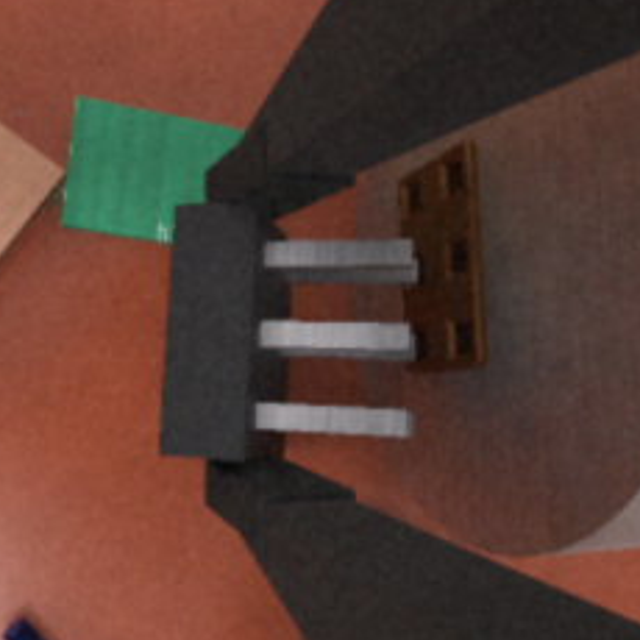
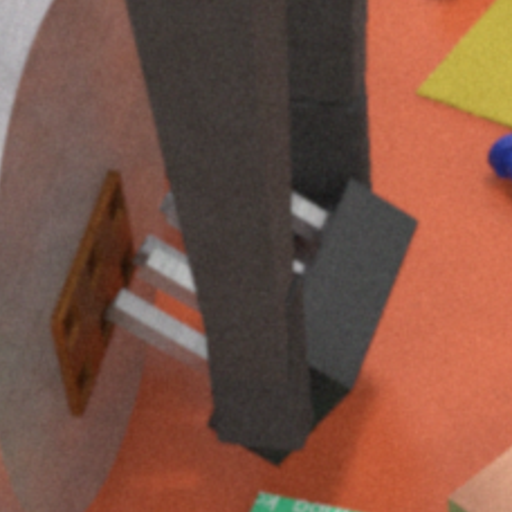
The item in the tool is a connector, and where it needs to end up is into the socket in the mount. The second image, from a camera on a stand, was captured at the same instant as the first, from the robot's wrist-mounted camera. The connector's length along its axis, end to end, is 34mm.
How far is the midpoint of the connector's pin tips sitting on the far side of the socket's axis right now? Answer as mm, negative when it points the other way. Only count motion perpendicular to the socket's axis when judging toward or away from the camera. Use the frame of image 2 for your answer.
7.0
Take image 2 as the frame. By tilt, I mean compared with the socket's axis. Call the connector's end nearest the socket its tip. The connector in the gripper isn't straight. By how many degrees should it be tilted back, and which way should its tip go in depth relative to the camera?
22.1°, tip away from the camera
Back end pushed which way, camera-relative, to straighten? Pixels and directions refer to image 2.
Toward the camera.
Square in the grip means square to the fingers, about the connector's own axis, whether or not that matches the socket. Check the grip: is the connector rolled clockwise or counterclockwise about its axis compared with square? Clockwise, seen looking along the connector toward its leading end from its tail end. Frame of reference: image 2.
Counterclockwise
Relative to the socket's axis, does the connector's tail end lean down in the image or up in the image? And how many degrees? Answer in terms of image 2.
Down, 25.5 degrees
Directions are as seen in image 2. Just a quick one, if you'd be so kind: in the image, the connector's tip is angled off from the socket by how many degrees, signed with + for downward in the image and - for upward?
-25.5°
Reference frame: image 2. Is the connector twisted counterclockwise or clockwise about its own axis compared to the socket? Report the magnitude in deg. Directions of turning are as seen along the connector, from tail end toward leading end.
Counterclockwise, 1.5 degrees
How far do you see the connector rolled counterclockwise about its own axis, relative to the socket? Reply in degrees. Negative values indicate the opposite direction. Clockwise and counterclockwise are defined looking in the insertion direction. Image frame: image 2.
1.5
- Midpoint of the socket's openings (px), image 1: (433, 264)
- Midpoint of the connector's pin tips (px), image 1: (412, 343)
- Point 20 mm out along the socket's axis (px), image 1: (313, 260)
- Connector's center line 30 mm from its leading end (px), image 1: (220, 338)
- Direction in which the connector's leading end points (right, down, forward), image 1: [0.96, 0.02, -0.29]
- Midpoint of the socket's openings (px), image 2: (101, 293)
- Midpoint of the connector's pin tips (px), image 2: (156, 227)
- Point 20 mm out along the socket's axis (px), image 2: (233, 306)
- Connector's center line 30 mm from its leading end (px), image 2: (325, 328)
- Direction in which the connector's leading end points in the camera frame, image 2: [-0.81, -0.50, -0.31]
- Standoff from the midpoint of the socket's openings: 5.6 mm
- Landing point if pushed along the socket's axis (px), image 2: (120, 224)
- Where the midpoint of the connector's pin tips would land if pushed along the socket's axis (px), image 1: (445, 343)
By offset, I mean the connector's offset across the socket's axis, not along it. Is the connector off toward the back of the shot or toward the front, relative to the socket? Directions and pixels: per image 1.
Toward the front
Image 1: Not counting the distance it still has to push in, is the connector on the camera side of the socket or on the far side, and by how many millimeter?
On the camera side, 4.1 mm.
